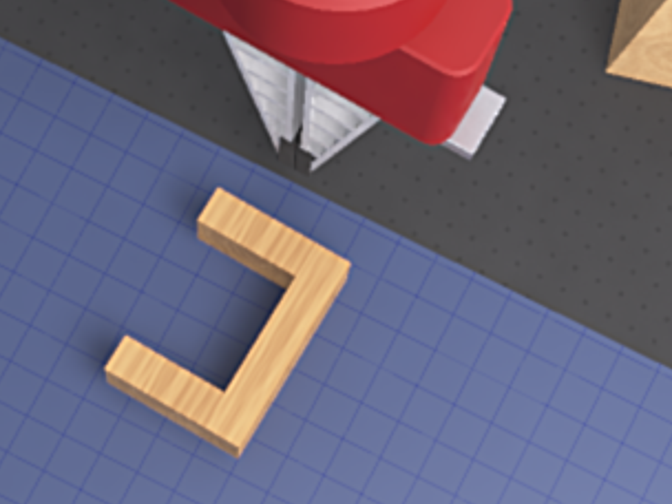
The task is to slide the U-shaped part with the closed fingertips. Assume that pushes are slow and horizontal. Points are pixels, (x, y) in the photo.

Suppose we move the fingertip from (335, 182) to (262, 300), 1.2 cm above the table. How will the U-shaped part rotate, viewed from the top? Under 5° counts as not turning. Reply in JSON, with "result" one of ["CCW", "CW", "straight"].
{"result": "straight"}

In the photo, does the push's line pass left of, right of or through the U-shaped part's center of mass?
Through it

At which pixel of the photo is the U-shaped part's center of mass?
(243, 332)

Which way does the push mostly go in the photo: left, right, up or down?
down
